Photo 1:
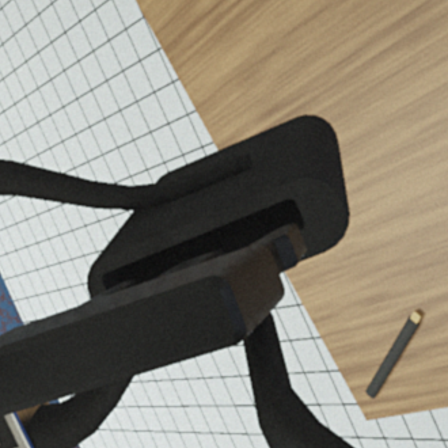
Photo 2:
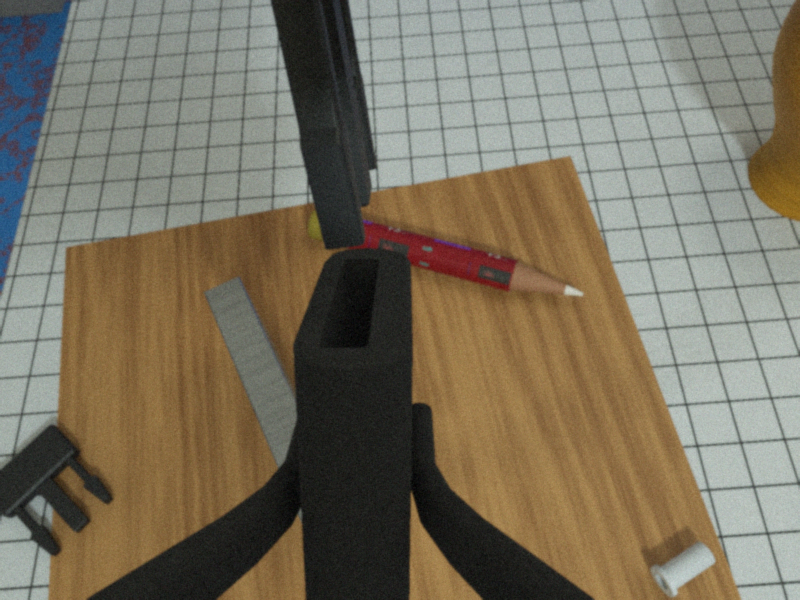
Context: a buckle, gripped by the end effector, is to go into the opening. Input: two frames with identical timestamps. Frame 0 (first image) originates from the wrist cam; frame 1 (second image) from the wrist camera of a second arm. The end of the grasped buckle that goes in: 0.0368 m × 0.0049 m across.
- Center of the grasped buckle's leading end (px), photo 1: [207, 269]
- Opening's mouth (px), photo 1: [200, 252]
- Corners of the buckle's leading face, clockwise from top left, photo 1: [115, 285], [296, 222], [307, 251], [126, 312]
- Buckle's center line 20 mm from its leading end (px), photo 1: [165, 298]
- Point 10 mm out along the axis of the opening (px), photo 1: [193, 268]
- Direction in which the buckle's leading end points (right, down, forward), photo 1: [0.36, -0.10, 0.93]
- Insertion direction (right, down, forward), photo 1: [0.17, -0.19, 0.97]
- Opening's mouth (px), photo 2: [354, 295]
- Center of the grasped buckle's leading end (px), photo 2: [354, 200]
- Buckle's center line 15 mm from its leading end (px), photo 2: [334, 94]
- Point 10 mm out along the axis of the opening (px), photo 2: [352, 228]
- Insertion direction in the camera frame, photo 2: [-0.01, 0.94, 0.34]
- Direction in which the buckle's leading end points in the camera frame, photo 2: [0.14, 0.87, 0.47]
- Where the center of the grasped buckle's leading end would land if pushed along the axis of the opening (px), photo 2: [355, 289]
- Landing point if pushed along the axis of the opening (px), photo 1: [215, 246]
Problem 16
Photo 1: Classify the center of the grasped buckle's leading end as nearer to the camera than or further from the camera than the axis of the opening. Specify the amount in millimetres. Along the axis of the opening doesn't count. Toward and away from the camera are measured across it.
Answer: 2.0 mm nearer
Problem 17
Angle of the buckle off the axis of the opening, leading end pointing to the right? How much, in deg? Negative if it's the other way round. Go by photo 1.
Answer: 12
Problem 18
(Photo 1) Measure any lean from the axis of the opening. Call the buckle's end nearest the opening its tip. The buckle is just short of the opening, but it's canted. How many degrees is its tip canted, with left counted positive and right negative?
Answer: -12°
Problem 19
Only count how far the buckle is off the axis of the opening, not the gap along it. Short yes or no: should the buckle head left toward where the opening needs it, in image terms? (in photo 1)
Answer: Yes
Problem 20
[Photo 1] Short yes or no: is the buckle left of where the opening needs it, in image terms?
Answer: No
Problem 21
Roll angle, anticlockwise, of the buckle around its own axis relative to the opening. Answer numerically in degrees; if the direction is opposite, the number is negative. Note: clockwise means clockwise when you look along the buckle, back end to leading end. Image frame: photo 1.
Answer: -1
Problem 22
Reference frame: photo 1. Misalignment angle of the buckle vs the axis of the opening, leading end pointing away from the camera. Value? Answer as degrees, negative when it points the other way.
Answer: 0
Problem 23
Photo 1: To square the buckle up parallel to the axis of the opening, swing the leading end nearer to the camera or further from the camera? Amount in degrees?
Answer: 0°
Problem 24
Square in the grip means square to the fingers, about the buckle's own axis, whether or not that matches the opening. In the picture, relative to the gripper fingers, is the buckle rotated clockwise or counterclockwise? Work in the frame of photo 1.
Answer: It's rotated counterclockwise.
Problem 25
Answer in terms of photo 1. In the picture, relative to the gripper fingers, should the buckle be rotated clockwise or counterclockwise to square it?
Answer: It should be rotated clockwise.
